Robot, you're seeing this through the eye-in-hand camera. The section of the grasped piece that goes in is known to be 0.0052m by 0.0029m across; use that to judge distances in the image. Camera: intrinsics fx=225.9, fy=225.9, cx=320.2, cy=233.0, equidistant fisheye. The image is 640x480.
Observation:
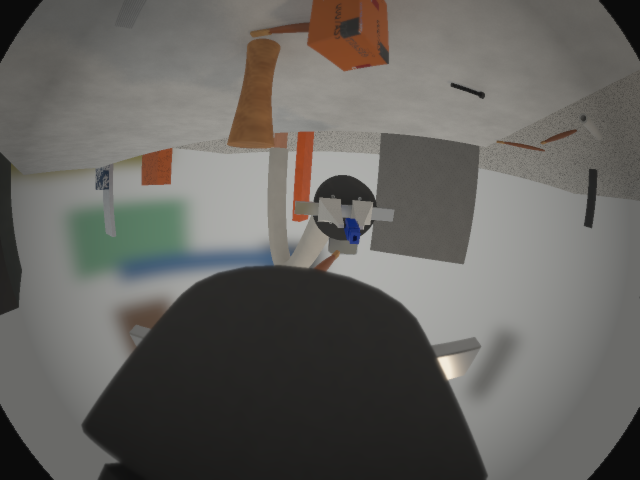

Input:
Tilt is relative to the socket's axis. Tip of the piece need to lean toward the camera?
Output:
Yes
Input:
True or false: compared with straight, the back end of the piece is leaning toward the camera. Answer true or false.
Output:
true
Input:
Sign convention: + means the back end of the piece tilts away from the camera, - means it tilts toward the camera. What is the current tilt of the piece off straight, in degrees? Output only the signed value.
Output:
-14
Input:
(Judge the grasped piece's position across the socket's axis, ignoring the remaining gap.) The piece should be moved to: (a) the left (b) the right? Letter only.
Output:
b
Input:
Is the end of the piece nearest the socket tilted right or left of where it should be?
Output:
right
